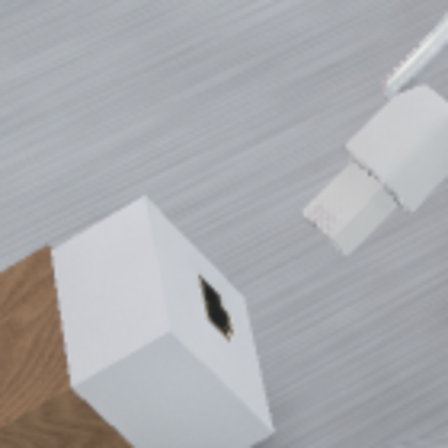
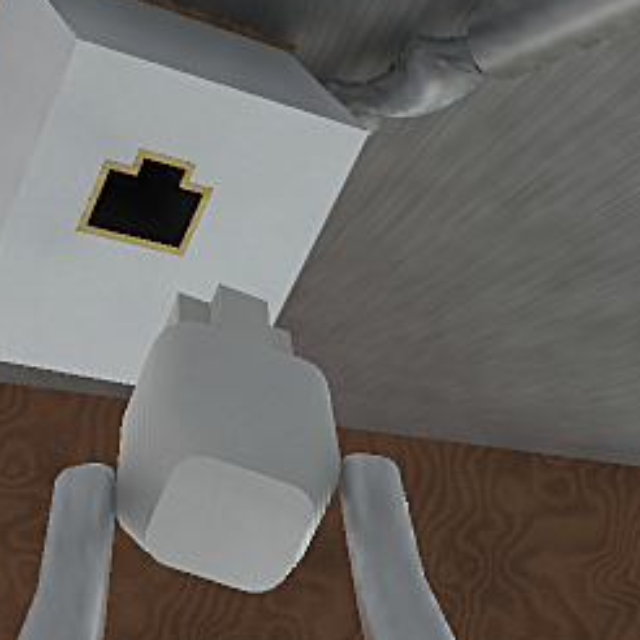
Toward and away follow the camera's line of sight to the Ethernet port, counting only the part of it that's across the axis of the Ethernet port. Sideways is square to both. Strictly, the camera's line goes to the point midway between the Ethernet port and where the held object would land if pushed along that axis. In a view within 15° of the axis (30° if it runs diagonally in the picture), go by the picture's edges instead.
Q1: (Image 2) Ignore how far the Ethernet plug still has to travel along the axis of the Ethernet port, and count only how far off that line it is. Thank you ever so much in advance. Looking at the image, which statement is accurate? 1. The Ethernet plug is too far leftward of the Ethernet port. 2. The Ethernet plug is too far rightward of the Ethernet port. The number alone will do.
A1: 1

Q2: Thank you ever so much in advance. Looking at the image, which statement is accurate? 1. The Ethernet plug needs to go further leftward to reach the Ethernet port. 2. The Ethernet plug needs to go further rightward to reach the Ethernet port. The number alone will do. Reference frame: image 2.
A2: 2

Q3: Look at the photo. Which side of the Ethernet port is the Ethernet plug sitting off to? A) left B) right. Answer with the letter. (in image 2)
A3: A

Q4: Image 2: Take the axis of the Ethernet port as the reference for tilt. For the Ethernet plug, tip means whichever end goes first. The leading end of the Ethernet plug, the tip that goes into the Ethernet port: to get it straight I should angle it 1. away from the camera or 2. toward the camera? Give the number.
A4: 2

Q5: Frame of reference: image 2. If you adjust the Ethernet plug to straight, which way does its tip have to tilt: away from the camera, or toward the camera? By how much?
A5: Toward the camera, 20 degrees

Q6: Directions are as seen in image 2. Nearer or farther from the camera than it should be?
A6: nearer

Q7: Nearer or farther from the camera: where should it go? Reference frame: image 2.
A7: farther

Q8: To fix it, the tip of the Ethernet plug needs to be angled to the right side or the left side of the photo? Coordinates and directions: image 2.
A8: It needs to be angled to the left side.

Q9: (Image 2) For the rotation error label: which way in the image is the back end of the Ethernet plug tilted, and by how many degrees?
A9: Left, 13°
